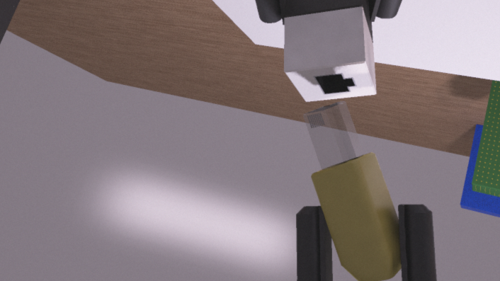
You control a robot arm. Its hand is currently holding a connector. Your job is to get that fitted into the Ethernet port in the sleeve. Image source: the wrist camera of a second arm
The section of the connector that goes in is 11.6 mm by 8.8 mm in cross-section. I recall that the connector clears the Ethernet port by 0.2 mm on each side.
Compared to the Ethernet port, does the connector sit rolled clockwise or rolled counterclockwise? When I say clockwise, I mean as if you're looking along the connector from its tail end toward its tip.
counterclockwise
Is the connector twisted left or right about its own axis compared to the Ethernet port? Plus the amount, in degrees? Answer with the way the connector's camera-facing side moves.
left, 19 degrees
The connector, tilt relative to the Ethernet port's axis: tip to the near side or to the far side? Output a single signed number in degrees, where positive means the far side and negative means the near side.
-16
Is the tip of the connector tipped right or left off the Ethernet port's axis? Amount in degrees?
left, 18 degrees
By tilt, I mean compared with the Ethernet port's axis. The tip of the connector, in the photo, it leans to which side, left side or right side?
left
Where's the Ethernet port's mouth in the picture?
(332, 84)
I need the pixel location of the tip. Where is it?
(323, 108)
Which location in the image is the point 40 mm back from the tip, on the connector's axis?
(375, 256)
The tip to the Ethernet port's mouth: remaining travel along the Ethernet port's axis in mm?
7 mm
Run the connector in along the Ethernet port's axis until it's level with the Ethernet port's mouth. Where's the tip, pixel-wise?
(323, 83)
